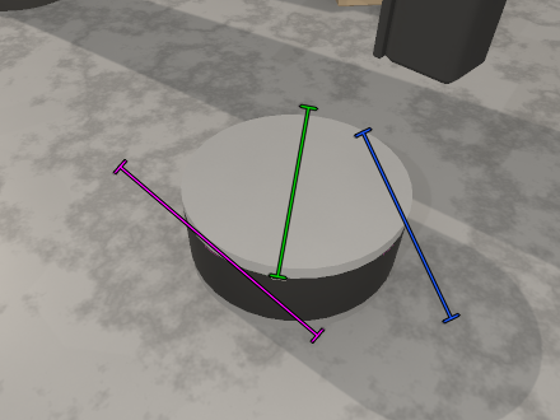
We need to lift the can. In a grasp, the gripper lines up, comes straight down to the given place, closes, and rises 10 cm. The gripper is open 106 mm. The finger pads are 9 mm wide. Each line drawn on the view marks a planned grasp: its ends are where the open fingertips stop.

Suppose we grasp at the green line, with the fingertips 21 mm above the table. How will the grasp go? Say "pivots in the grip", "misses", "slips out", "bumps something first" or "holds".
bumps something first
